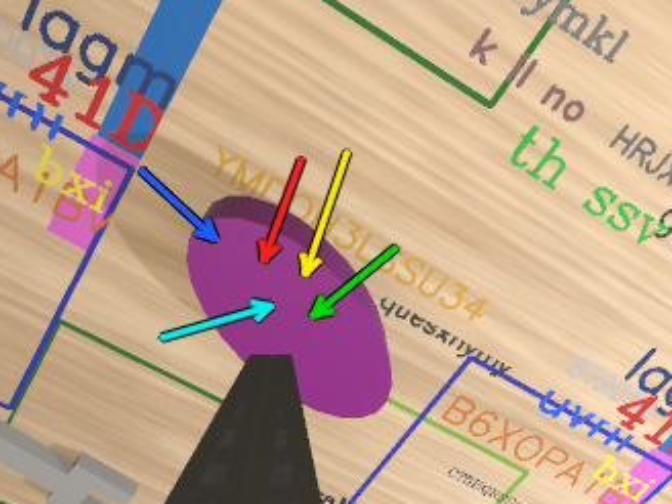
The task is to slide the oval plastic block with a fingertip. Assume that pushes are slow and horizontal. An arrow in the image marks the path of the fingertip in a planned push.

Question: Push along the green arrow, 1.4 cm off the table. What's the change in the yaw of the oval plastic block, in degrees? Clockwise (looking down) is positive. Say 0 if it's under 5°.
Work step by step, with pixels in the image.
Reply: The push goes from (395, 248) to (313, 315).
In the image, it goes mostly left.
The center of mass is at (295, 308).
The push's line passes below the center of mass.
Pushing left, below the center of mass, turns it clockwise.
Answer: 20
